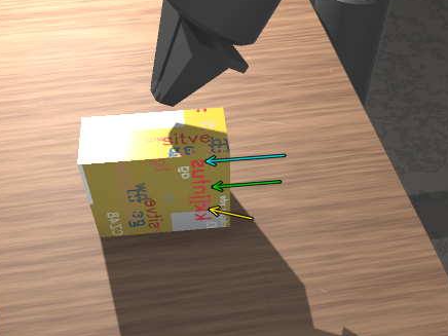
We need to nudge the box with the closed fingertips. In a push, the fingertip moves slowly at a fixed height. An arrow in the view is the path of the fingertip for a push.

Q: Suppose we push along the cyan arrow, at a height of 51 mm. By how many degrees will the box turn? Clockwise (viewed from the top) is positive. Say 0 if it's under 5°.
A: 0
